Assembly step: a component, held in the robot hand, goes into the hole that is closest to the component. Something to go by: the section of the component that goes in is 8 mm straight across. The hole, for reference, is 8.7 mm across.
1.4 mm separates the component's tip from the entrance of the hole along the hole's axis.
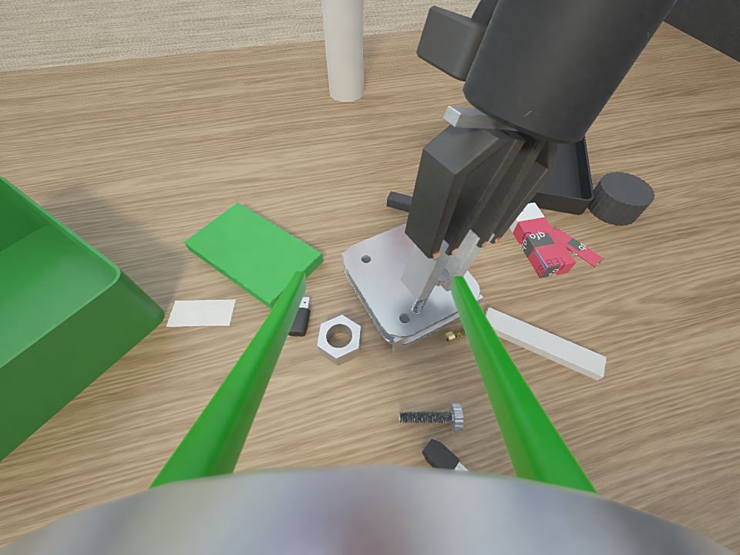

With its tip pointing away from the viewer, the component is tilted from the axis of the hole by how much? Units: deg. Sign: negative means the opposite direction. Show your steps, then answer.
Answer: Tip at [415, 310]
10 mm back along its center line: [420, 301]
If it were straight, that would be at [417, 303]
The difference has a component of 2.9 px away from the viewer
At about 1.12 px/mm, that's 2.9 / 1.12 = 2.6 mm
Its tail end leans asin(2.6 / 10) = 15° that way, so its tip points toward the viewer
Answer: -15
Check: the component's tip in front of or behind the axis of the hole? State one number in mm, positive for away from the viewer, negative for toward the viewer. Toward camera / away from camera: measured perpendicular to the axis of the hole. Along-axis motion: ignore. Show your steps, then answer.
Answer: Tip at [415, 310], hole at [404, 318]
Gap along the axis ≈ 1.4 mm
Pushed straight in, it lands at [415, 310]
Its miss has a component of 9.2 px away from the viewer
Scale that way ≈ 1.12 px/mm
Offset = 9.2 / 1.12 = 8.2 mm
Answer: 8.2
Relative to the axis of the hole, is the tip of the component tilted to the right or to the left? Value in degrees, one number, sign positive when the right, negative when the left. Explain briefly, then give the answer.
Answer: Tip at [415, 310]
10 mm back along its center line: [420, 301]
If it were straight, that would be at [417, 303]
The difference has a component of 2.8 px to the right
At about 1.31 px/mm, that's 2.8 / 1.31 = 2.1 mm
Its tail end leans asin(2.1 / 10) = 12° that way, so its tip points to the left
Answer: -12
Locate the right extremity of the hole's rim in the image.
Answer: [410, 319]
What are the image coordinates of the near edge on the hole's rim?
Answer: [403, 323]
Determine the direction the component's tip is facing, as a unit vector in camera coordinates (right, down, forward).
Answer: [-0.27, 0.71, 0.65]
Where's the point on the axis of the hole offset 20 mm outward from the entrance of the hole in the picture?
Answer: [406, 305]
